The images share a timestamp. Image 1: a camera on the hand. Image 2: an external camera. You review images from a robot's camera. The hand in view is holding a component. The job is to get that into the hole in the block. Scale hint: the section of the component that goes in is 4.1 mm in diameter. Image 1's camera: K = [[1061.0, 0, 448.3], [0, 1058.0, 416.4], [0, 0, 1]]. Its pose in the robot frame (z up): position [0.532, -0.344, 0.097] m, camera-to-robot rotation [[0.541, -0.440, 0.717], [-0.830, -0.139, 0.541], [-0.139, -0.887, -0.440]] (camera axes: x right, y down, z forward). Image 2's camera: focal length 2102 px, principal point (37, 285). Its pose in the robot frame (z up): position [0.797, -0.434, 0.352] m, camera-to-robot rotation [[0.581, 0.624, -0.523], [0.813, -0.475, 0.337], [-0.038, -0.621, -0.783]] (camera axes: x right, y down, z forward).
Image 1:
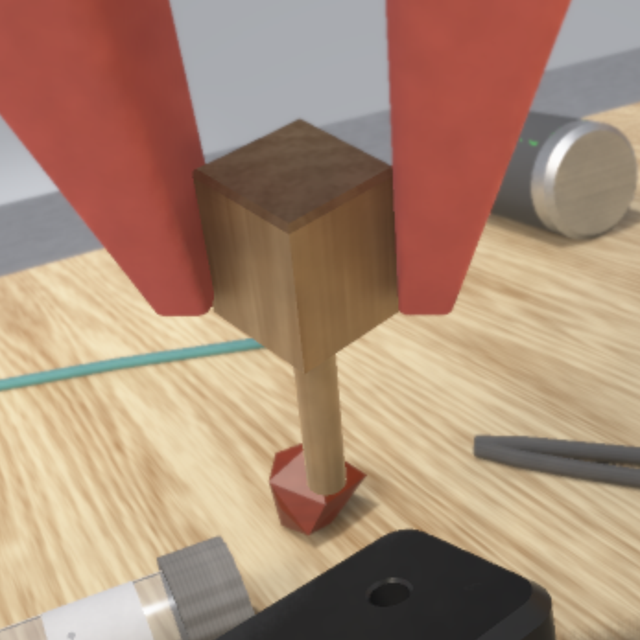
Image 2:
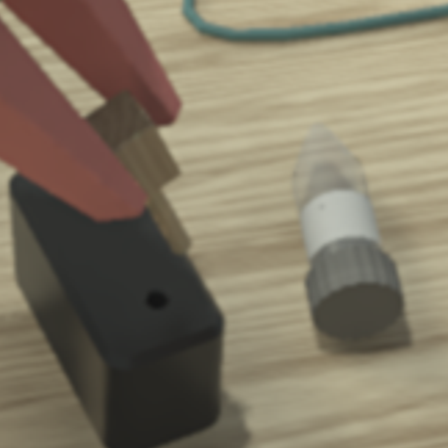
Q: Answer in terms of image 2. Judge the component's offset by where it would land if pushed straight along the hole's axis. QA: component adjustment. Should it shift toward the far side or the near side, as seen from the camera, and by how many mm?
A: Near side, 3.4 mm
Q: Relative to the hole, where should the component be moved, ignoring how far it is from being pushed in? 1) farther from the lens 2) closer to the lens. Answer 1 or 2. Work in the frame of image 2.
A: 2
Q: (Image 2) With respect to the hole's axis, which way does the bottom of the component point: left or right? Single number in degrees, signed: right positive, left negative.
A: 20
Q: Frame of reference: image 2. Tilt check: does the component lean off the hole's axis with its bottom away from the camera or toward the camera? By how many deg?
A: away, 2 deg
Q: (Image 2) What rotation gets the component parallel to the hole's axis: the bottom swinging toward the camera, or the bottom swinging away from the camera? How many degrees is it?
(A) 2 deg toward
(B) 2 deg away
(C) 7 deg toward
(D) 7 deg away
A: A
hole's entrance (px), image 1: (388, 591)
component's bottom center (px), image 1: (326, 480)
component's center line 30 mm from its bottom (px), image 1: (302, 242)
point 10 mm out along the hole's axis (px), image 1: (372, 512)
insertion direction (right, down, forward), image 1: [0.14, 0.89, 0.44]
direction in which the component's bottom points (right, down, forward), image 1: [-0.01, 0.71, 0.71]
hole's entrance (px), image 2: (157, 299)
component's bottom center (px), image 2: (182, 245)
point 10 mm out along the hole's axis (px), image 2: (157, 266)
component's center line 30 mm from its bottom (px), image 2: (126, 148)
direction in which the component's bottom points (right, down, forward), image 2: [0.38, 0.56, 0.74]
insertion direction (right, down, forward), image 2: [0.04, 0.62, 0.78]
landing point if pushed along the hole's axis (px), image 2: (181, 285)
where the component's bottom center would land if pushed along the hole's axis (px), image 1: (348, 578)
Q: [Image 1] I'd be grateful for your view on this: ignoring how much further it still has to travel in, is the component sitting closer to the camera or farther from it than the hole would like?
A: farther
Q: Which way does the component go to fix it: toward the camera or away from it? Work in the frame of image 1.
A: Toward the camera, 4.1 mm.
